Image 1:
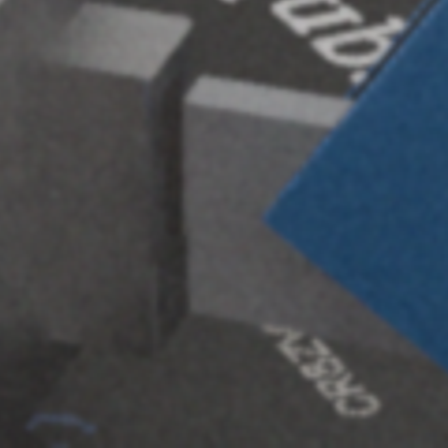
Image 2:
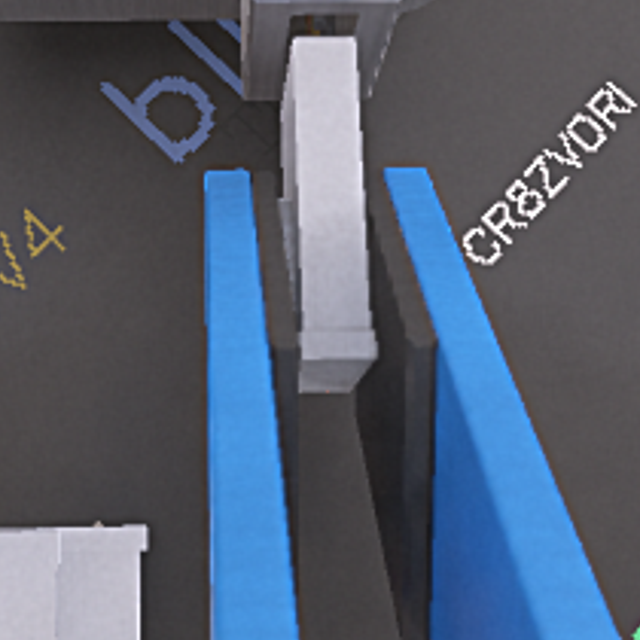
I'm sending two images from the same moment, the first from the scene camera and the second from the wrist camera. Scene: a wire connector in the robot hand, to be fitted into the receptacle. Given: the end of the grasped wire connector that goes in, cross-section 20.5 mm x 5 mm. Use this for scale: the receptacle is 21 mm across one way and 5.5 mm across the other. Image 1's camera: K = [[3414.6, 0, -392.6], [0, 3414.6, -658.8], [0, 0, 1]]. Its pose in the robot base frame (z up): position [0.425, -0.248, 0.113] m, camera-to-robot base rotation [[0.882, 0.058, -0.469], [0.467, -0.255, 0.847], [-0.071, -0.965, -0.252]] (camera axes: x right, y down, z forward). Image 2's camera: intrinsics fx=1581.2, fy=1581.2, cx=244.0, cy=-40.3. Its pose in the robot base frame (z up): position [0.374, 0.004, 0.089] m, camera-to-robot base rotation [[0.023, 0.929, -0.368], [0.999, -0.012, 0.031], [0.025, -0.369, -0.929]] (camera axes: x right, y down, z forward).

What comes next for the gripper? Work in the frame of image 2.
It's lined up and straight, so push it straight in.
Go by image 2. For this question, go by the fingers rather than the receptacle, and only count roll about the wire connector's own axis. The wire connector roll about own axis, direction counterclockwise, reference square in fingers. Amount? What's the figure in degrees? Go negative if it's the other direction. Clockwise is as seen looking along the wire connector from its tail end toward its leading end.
0
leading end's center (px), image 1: (192, 193)
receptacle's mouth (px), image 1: (175, 189)
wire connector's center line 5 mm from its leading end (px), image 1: (247, 203)
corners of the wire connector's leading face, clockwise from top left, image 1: (199, 75), (204, 282), (186, 310), (180, 100)
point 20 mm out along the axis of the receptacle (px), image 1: (397, 229)
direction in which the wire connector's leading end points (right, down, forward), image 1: [-0.88, -0.06, 0.47]
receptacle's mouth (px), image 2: (316, 55)
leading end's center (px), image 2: (315, 74)
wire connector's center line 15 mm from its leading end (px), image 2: (322, 249)
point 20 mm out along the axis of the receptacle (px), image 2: (326, 289)
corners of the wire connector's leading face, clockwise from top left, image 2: (292, 36), (355, 35), (335, 107), (280, 108)
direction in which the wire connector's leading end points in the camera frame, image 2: [-0.02, -0.93, 0.37]
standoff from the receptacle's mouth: 2 mm
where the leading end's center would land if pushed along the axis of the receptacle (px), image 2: (314, 55)
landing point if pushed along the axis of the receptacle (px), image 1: (174, 189)
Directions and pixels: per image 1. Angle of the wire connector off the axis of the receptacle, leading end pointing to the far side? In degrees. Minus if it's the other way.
0
